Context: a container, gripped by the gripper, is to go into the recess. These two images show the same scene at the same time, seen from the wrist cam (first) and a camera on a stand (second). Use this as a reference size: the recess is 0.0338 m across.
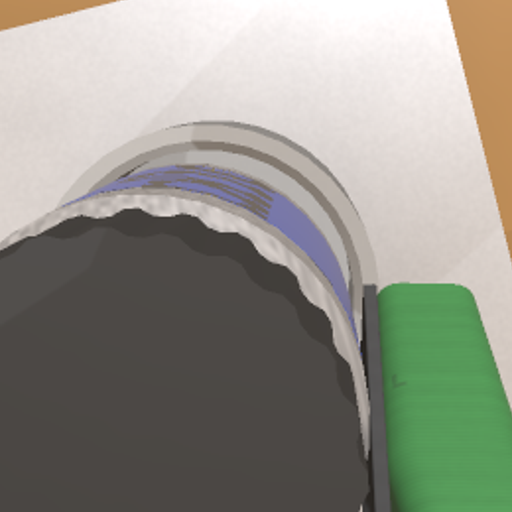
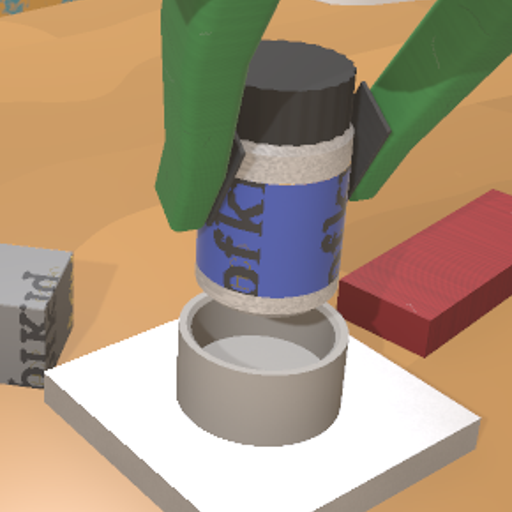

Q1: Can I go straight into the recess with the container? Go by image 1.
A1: Yes. It's lined up and straight, so push it straight in.
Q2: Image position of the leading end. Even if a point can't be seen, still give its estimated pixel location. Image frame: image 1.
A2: [192, 318]
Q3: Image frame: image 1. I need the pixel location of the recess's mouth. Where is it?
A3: [204, 299]
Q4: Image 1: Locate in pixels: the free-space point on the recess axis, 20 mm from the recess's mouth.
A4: [188, 335]
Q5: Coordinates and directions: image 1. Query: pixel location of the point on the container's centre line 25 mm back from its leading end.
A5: [164, 374]
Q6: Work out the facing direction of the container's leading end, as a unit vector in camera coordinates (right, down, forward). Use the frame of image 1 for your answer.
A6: [0.02, -0.03, 1.00]
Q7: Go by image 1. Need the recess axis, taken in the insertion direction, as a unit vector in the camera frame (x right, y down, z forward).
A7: [0.02, -0.03, 1.00]
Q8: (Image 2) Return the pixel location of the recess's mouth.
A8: [263, 325]
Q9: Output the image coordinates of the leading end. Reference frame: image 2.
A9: [265, 283]
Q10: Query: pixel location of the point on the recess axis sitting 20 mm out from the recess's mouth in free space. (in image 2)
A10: [269, 250]
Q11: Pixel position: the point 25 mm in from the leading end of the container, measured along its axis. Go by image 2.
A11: [273, 186]
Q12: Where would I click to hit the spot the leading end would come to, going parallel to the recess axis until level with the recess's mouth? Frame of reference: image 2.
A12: [262, 326]
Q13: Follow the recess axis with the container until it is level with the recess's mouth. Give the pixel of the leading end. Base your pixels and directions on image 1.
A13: [202, 300]
